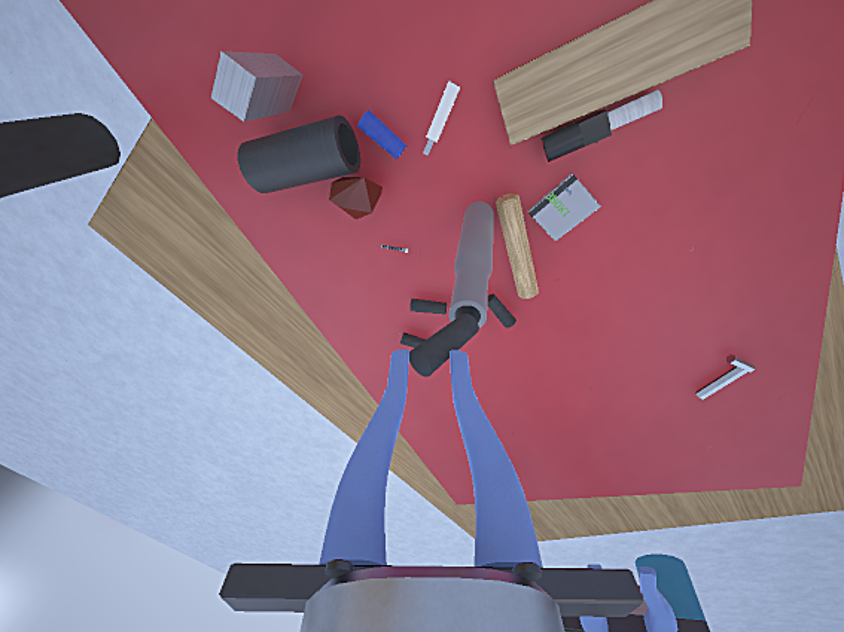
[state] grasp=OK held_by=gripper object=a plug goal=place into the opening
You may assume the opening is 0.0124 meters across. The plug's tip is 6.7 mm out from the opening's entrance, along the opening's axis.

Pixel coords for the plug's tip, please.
[469, 324]

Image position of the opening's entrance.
[467, 316]

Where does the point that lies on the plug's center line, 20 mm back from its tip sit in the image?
[440, 346]

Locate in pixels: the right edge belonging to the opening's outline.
[480, 317]

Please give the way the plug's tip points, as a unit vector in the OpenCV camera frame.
[0.67, -0.44, 0.60]

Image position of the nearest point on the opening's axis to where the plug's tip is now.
[466, 324]

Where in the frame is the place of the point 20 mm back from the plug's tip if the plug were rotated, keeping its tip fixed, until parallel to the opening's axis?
[466, 354]

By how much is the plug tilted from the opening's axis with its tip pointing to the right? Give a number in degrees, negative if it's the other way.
32

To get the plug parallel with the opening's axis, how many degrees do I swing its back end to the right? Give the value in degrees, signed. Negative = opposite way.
32

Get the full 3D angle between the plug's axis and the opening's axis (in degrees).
32
